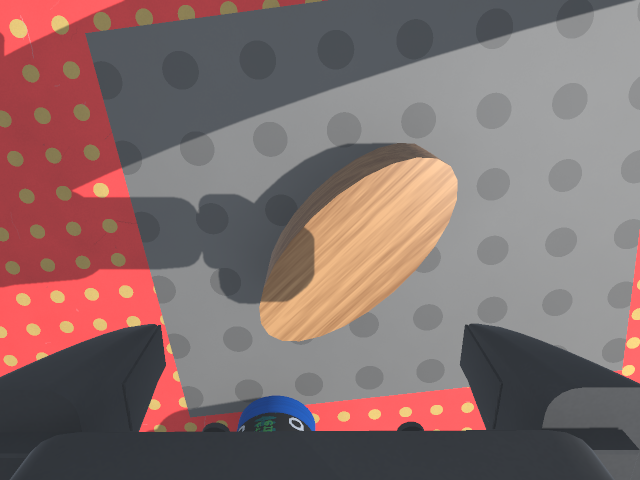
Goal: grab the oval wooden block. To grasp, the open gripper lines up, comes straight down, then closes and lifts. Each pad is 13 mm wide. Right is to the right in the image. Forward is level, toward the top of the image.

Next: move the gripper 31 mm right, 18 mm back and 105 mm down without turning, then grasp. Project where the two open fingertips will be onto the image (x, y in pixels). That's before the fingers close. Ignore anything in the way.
(291, 261) and (455, 261)

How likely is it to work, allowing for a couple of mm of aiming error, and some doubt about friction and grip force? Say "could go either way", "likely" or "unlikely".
unlikely
